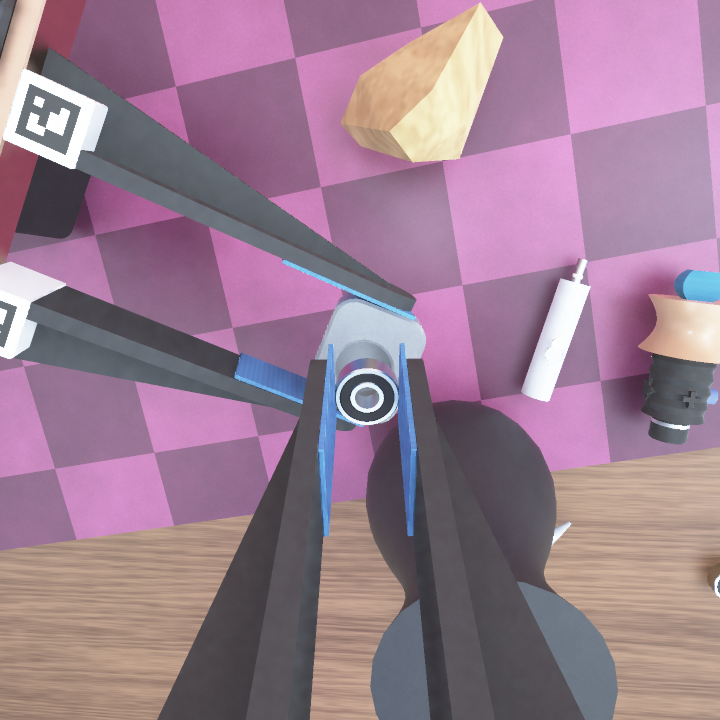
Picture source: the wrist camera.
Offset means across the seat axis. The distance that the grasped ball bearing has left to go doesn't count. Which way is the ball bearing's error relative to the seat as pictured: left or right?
Right
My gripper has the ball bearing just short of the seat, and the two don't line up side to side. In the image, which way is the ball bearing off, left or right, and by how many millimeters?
Right, 1 mm
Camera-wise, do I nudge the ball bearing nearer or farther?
farther
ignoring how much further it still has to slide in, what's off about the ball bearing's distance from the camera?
it's too close
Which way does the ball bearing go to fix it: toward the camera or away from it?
Away from the camera, 1 mm.
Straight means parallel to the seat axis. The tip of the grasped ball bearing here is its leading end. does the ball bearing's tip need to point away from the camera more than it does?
yes
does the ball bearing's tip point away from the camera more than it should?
no
